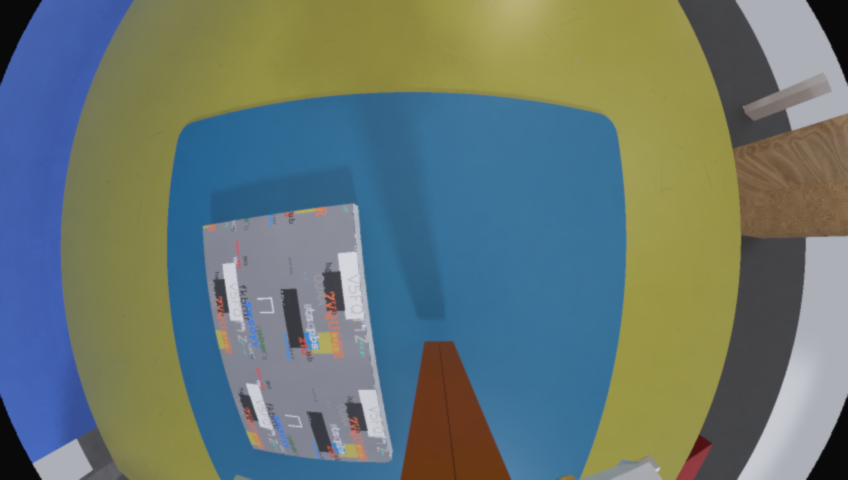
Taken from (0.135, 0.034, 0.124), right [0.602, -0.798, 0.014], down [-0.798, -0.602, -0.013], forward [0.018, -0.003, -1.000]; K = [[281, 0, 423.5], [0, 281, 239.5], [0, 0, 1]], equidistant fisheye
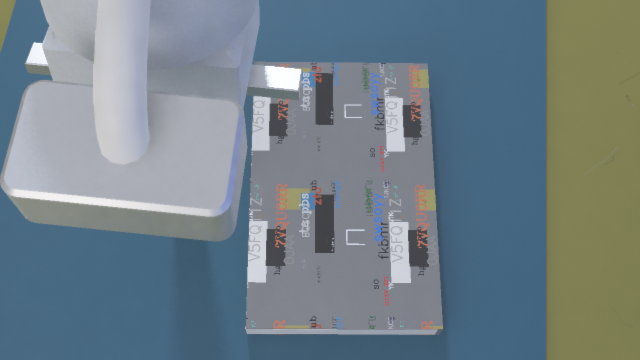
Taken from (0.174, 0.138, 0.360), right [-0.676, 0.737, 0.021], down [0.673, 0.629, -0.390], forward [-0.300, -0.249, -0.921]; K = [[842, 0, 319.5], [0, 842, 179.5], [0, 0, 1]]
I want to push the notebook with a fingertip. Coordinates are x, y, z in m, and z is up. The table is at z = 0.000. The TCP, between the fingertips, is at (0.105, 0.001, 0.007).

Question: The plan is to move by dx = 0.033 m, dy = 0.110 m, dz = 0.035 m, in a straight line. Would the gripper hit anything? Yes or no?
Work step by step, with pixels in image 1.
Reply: Path of the gripper's tip: (438, 344) to (256, 108)
Height above the table: 0.007 m to 0.042 m
Nothing is in the way.
Answer: No

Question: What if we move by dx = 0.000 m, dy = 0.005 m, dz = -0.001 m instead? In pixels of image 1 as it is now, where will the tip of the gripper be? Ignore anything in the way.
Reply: (428, 338)
